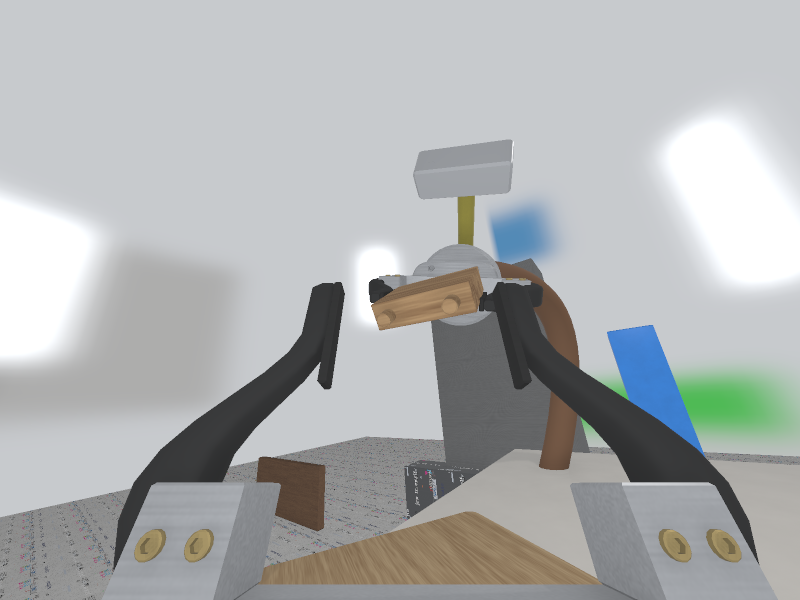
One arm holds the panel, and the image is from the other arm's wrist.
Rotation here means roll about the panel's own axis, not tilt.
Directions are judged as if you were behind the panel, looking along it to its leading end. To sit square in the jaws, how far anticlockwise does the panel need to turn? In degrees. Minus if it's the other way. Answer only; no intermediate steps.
+17
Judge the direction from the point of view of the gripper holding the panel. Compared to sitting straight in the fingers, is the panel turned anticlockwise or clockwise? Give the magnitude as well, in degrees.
17° clockwise
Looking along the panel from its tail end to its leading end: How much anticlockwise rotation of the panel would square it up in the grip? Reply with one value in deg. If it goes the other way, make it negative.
+17
